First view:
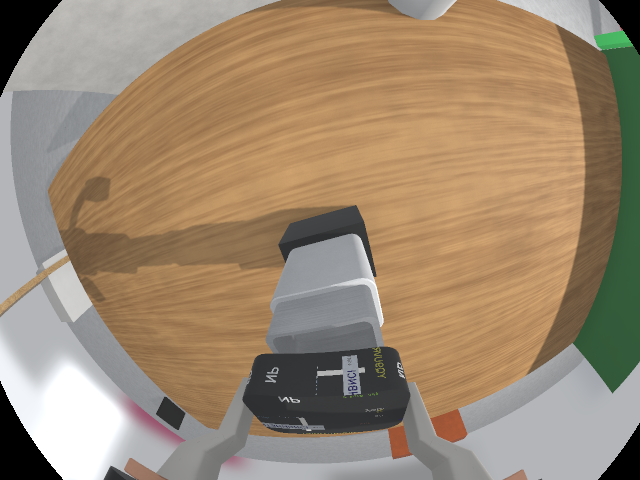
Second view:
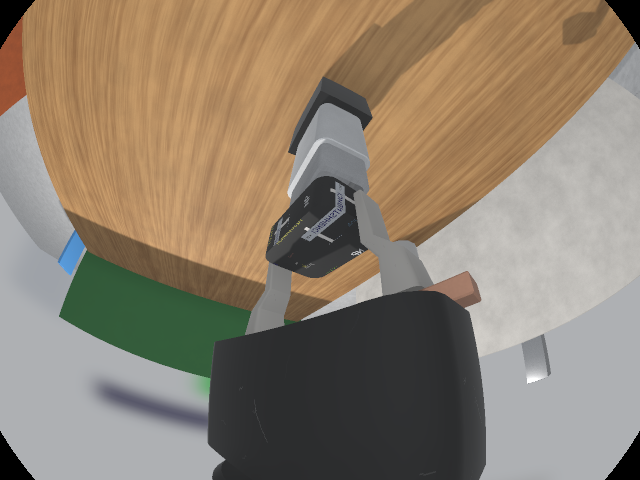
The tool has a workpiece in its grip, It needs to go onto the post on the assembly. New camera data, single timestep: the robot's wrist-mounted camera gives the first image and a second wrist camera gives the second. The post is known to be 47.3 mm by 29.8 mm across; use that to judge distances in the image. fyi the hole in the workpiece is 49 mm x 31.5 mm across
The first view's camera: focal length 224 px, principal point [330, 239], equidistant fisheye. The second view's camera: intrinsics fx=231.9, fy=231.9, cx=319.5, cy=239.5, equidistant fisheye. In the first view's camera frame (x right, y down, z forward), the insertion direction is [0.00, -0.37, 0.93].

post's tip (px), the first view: [327, 351]
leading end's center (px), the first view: [328, 379]
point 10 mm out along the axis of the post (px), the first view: [327, 370]
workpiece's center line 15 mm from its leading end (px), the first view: [328, 412]
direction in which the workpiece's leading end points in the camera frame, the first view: [0.00, -0.37, 0.93]
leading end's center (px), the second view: [320, 221]
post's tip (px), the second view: [325, 205]
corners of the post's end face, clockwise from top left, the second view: [320, 162], [372, 187], [328, 236], [285, 221]
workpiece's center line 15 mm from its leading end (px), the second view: [319, 245]
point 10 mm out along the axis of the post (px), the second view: [324, 218]
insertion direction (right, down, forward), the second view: [0.04, -0.80, 0.60]
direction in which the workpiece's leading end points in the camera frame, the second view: [0.04, -0.80, 0.60]
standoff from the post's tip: 12.9 mm
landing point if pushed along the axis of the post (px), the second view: [321, 203]
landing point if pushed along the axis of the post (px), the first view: [328, 354]
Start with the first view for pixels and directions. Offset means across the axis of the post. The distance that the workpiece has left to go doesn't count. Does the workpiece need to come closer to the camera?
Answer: Yes.
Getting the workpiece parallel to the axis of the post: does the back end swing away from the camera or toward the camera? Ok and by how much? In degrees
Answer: 0°
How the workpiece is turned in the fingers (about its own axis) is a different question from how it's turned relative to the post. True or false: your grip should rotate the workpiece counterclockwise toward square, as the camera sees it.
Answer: False
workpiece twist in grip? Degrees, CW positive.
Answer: -8°
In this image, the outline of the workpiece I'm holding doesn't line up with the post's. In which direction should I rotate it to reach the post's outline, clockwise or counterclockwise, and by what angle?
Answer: Counterclockwise, 9°.
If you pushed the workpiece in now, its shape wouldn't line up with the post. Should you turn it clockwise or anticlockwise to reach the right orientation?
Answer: Turn it anticlockwise.
